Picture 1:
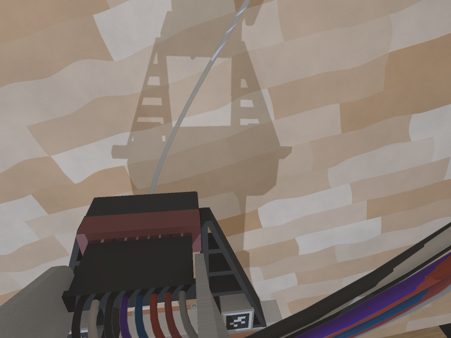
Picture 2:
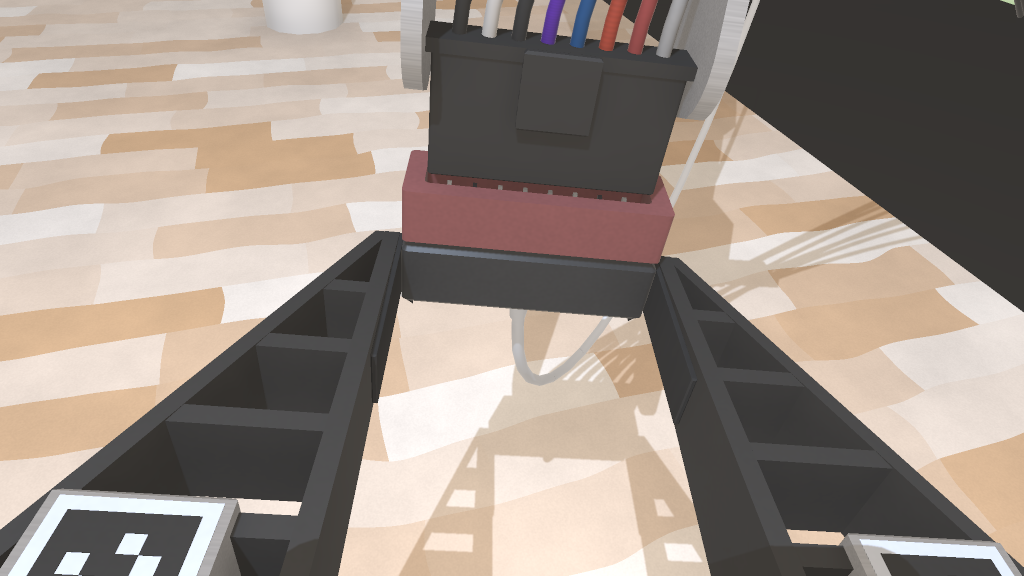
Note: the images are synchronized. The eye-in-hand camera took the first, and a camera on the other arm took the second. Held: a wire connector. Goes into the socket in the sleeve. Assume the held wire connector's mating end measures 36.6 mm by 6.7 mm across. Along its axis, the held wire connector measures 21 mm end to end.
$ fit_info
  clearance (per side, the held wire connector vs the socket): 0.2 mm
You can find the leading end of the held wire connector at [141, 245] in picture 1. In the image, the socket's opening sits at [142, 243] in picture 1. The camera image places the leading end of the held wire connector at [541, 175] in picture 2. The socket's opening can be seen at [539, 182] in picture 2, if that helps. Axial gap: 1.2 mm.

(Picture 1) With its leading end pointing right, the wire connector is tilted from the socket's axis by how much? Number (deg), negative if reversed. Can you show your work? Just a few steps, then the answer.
Leading end at [141, 245]
20 mm back along its center line: [133, 294]
If it were straight, that would be at [133, 294]
The difference has a component of 0.1 px left
At about 3.43 px/mm, that's 0.1 / 3.43 = 0.0 mm
Its rear end leans asin(0.0 / 20) = 0° that way
Answer: 0

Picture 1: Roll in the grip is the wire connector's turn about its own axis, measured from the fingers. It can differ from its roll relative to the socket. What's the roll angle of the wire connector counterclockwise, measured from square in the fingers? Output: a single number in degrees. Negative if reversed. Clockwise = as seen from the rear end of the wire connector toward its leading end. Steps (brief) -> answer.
Across its leading end, its midline runs from [89, 250] to [192, 241]
Square in the fingers, that would run from [89, 250] to [192, 241]
So it's rolled about 0°
Answer: 0
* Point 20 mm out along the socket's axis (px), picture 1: [133, 291]
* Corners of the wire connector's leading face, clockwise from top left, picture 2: [430, 154], [646, 175], [653, 196], [426, 174]
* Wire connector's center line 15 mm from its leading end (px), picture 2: [555, 86]
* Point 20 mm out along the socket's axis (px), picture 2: [558, 61]
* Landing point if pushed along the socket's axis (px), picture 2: [539, 181]
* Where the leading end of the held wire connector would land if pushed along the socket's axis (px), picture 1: [142, 243]
